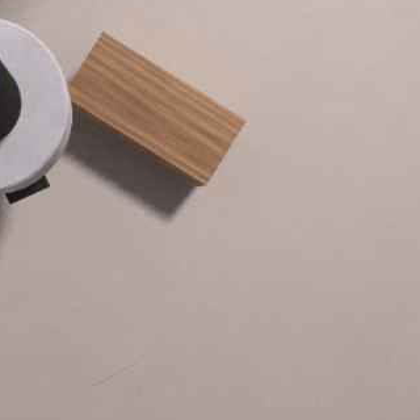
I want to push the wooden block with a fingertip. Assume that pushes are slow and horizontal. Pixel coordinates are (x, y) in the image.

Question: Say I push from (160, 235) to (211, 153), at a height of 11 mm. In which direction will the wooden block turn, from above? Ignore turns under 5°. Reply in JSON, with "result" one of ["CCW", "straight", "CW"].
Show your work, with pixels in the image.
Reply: In the image, it goes mostly up.
The center of mass is at (152, 112).
The push's line passes right of the center of mass.
Pushing up, right of the center of mass, turns it counterclockwise.
Answer: {"result": "CCW"}
